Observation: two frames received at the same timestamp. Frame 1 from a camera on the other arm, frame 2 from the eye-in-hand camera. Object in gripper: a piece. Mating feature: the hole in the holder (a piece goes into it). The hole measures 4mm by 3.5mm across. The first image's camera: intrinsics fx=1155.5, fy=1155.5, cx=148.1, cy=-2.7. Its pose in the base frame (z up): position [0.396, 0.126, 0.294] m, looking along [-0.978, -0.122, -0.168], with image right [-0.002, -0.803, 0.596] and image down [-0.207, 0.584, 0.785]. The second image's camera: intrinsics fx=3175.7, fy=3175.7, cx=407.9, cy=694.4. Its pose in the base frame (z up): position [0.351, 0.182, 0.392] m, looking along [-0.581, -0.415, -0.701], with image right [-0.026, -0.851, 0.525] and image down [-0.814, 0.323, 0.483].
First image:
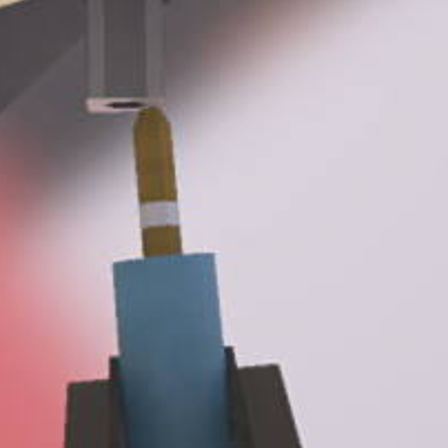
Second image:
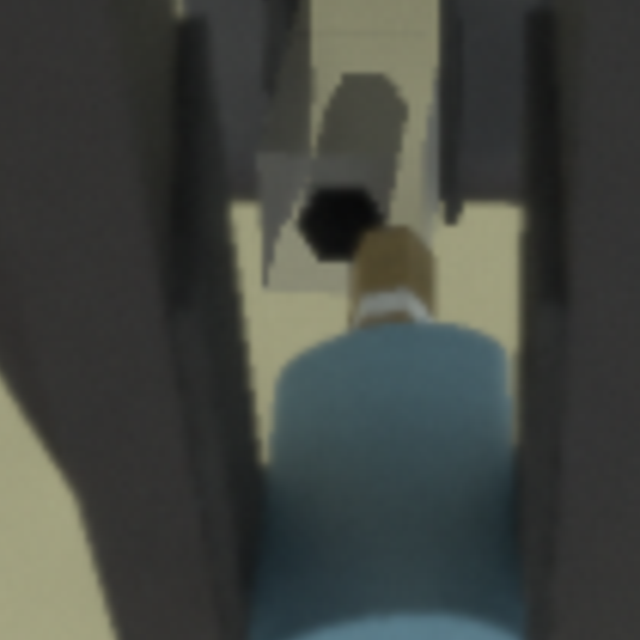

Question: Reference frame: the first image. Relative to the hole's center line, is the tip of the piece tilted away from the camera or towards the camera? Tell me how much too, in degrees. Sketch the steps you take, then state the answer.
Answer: If it were straight, the piece would be seen about 80° from end-on
It's seen about 78° from end-on
Its tail end leans 80 - 78 = 2° towards the camera, so its tip points away from the camera
Answer: Away, 2°
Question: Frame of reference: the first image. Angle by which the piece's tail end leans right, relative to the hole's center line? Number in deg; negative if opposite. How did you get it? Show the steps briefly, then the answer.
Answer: Tip at (150, 108)
20 mm back along its center line: (168, 326)
If it were straight, that would be at (154, 327)
The difference has a component of 14.5 px right
At about 11.09 px/mm, that's 14.5 / 11.09 = 1.3 mm
Its tail end leans asin(1.3 / 20) = 4° that way, so its tip points left
Answer: 4
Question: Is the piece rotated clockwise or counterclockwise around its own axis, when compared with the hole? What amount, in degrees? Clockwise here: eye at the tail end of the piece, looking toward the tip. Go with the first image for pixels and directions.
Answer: Counterclockwise, 8°
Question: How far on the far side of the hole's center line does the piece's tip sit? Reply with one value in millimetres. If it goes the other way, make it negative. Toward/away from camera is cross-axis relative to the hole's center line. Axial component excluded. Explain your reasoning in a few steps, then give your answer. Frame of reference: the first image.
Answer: The first image: tip at (150, 108), hole at (125, 105)
The second image: tip at (393, 247), hole at (341, 225)
Let g be the gap along the axis, d the offset away from the first image's camera, and s the offset to the right in the first image
s ≈ 2.3 mm
In the first image it looks 0.4 mm out along the axis: 0.98 g + 0.18 d = 0.4
In the second image it looks 0.5 mm out along the axis: 0.41 g + 0.89 d - 0.2 s = 0.5
Solving: g = 0.2 mm, d = 1.0 mm
Answer: 1.0
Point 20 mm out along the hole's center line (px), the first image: (128, 325)
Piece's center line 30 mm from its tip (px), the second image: (387, 558)
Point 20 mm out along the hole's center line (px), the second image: (297, 432)
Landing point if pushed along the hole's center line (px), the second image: (393, 245)
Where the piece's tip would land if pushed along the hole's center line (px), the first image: (149, 106)
